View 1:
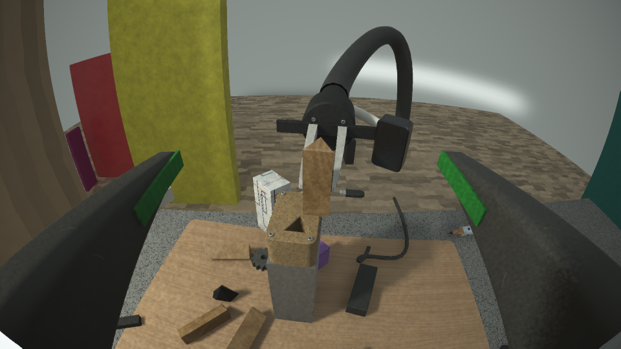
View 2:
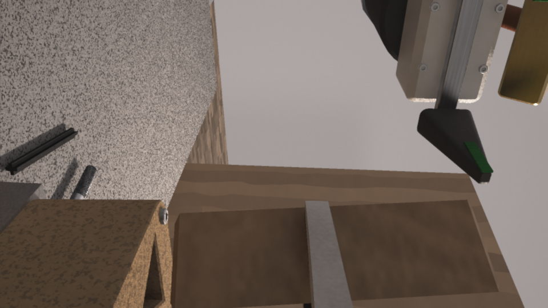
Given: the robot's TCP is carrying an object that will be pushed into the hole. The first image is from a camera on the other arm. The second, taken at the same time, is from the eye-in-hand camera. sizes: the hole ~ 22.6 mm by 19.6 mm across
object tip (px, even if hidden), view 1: (316, 211)
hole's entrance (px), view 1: (298, 225)
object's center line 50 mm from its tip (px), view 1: (318, 166)
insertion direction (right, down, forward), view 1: [-0.02, 0.82, 0.57]
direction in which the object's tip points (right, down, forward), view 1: [-0.01, 0.76, 0.65]
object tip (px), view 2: (175, 270)
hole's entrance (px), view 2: (154, 285)
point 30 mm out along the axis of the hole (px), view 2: (269, 286)
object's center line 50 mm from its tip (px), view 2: (393, 258)
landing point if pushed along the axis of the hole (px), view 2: (134, 270)
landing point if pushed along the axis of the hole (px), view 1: (316, 218)

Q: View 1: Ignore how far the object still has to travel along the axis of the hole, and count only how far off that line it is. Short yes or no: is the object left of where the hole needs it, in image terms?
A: No

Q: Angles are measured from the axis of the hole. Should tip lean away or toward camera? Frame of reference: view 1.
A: toward

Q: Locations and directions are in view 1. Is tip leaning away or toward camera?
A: away

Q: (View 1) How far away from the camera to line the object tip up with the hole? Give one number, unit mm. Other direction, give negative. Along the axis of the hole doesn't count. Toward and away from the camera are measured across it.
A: -9.7
